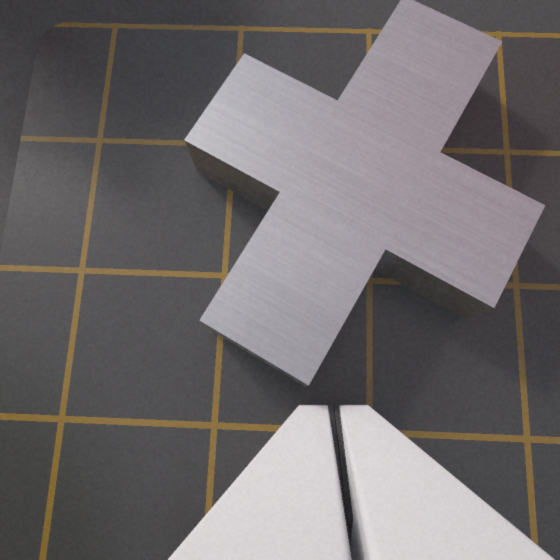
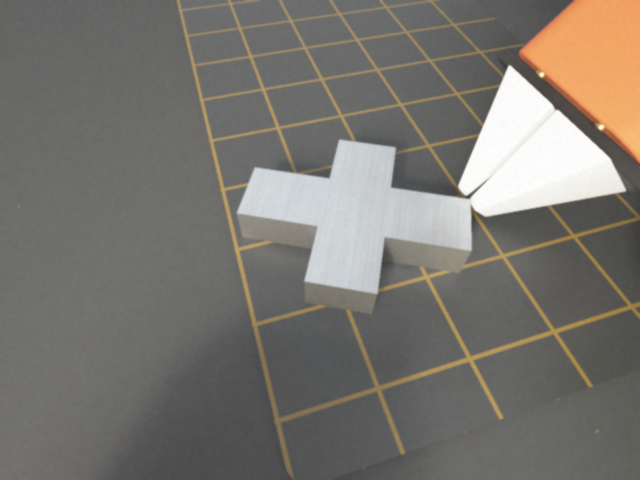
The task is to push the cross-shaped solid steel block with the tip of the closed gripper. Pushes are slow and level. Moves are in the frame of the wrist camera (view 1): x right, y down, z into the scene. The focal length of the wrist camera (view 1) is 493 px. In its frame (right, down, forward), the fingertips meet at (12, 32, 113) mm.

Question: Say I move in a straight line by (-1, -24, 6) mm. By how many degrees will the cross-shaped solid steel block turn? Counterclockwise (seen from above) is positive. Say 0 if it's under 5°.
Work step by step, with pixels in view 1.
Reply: The push goes from (332, 420) to (327, 316).
In view 1, it goes mostly up.
The center of mass is at (355, 187).
The push's line passes left of the center of mass.
Pushing up, left of the center of mass, turns it clockwise.
Answer: -6
